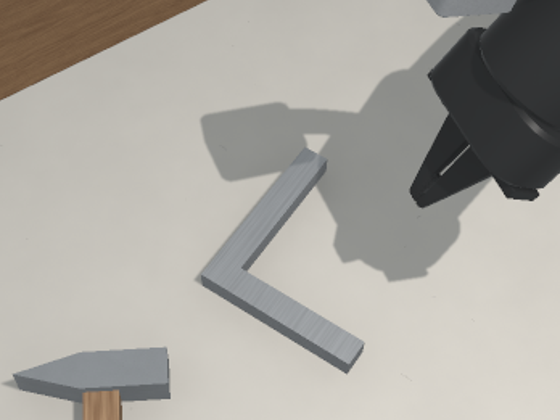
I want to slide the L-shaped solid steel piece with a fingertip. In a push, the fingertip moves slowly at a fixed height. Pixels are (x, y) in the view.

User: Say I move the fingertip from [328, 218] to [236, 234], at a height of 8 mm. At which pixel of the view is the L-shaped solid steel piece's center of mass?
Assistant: [277, 262]

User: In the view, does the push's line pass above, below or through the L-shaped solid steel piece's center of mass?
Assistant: Above it

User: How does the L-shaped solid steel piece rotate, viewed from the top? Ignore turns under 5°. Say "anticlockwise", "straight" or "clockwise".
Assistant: anticlockwise
